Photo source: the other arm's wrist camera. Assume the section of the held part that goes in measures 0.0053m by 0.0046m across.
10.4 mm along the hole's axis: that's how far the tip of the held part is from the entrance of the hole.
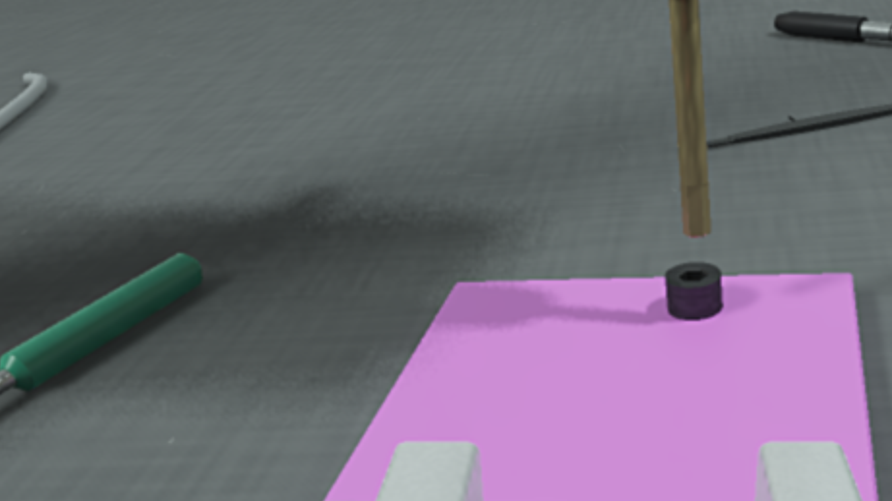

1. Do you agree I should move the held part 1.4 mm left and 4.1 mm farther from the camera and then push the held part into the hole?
No. Tilt the held part's top 9° closer to the camera, pivoting on its tip. Turn it 3° clockwise, as seen from its top. Then make that move, and slide it straight in.

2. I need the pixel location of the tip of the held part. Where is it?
(697, 234)

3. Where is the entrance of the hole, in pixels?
(692, 274)

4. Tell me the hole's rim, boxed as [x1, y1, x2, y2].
[678, 268, 706, 280]

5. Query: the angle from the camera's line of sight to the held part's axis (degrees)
74

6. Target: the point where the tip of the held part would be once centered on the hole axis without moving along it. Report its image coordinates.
(689, 226)

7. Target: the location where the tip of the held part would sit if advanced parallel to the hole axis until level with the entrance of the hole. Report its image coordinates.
(700, 283)

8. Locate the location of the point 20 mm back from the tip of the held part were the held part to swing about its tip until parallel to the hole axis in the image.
(690, 132)
